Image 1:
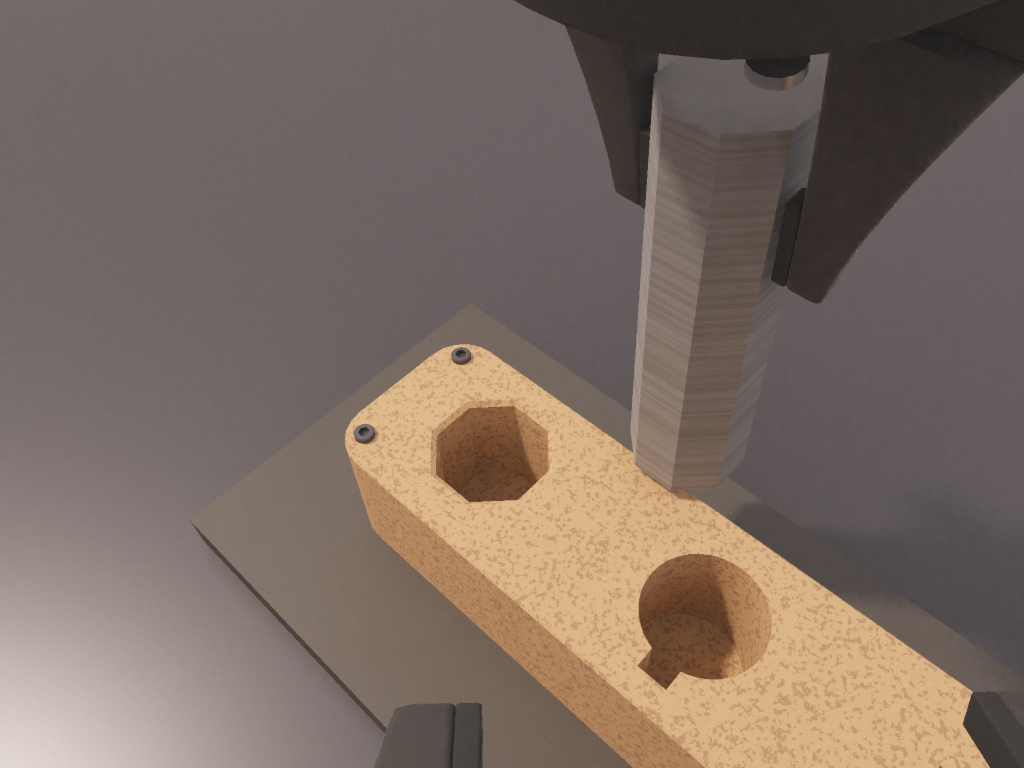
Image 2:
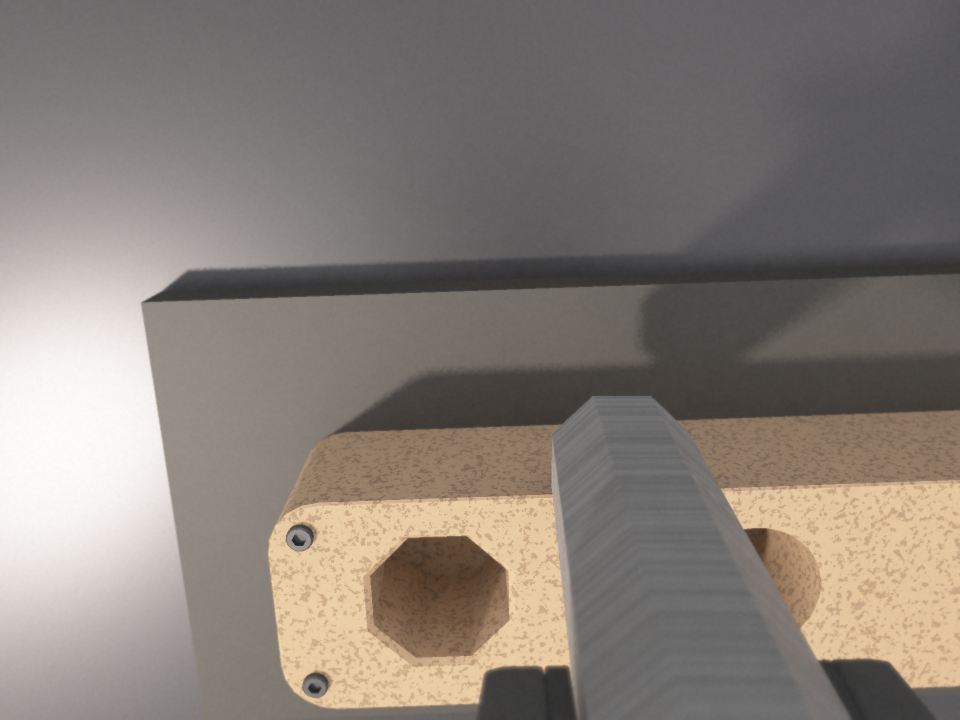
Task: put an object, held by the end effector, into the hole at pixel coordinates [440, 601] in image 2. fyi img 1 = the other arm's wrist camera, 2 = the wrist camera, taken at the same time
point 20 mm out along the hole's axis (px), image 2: (435, 683)
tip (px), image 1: (685, 444)
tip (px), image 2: (619, 460)
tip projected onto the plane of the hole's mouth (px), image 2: (617, 453)
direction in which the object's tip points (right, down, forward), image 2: [0.04, -0.28, 0.96]

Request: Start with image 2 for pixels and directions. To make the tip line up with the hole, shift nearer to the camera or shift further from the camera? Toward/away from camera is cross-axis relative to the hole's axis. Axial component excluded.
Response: further

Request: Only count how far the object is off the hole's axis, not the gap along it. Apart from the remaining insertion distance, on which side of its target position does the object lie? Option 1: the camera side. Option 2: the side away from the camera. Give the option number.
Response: 1

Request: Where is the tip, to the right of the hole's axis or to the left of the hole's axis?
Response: right

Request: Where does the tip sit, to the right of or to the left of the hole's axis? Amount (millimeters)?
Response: right, 30.8 mm
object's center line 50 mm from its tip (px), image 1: (716, 245)
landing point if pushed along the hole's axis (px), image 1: (684, 451)
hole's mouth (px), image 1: (492, 449)
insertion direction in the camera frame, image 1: [0.03, 0.62, 0.78]
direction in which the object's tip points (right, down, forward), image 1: [0.07, 0.65, 0.76]

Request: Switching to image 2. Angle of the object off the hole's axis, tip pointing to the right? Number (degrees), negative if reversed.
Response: 3
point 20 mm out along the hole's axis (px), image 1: (486, 386)
